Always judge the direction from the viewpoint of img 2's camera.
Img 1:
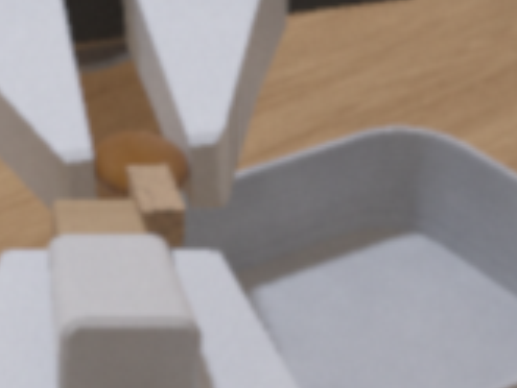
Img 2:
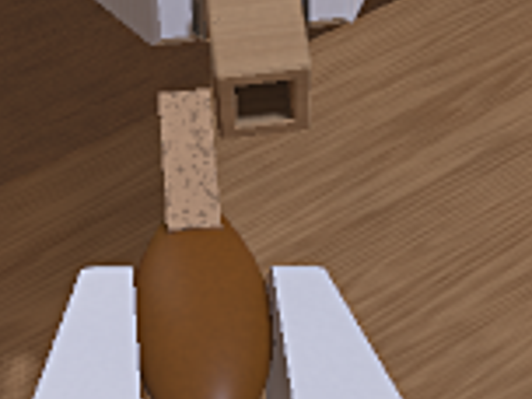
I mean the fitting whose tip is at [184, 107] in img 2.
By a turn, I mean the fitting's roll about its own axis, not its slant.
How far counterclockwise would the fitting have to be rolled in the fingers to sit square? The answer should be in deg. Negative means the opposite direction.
-6
